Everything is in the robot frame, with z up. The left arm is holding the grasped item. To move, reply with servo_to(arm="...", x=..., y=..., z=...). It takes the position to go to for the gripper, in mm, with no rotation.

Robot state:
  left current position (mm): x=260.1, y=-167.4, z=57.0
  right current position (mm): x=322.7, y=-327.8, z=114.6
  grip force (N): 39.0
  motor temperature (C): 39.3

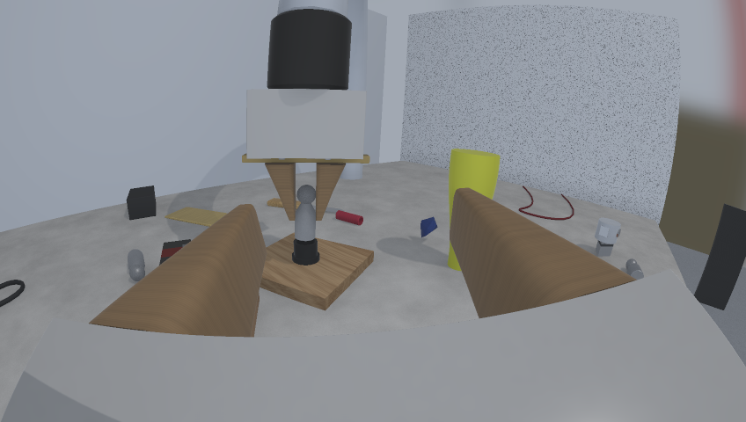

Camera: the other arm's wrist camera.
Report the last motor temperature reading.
39.3 C
